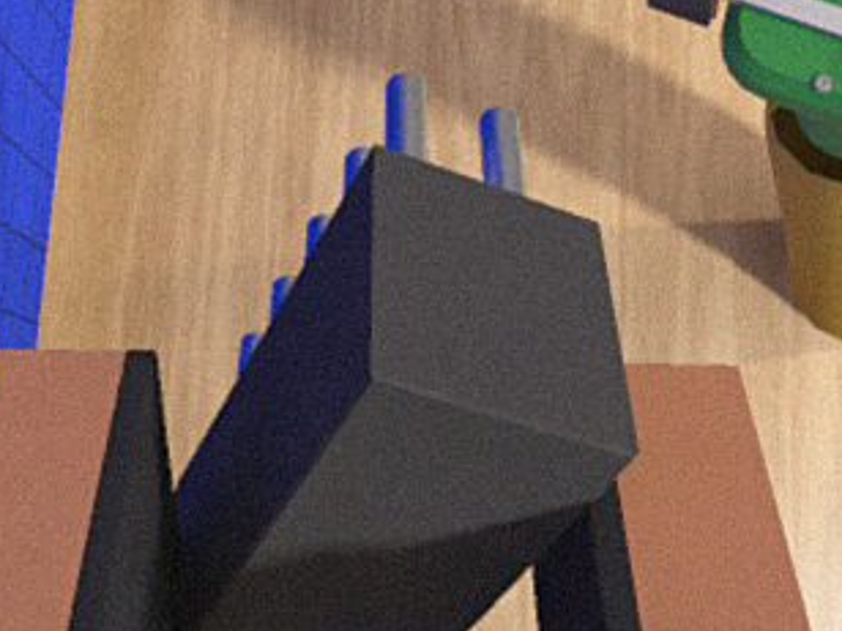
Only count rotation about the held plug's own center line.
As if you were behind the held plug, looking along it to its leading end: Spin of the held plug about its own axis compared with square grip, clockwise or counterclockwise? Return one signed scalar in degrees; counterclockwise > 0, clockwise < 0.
-23
